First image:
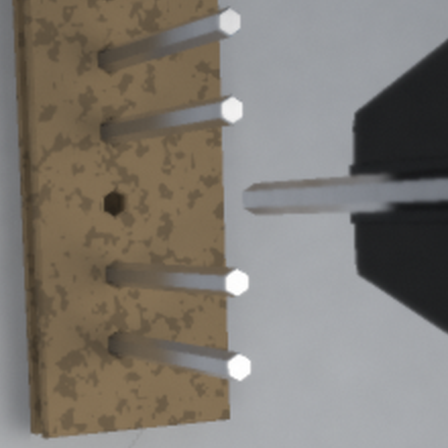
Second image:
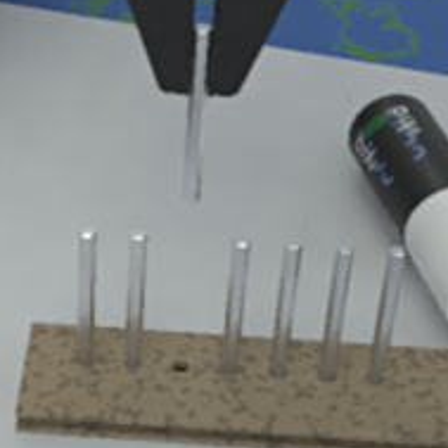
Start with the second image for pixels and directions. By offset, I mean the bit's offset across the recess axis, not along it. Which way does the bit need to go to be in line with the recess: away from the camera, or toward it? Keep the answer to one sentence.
It needs to go toward the camera.

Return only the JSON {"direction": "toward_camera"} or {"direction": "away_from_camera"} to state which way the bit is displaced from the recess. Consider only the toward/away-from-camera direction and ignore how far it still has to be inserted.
{"direction": "away_from_camera"}
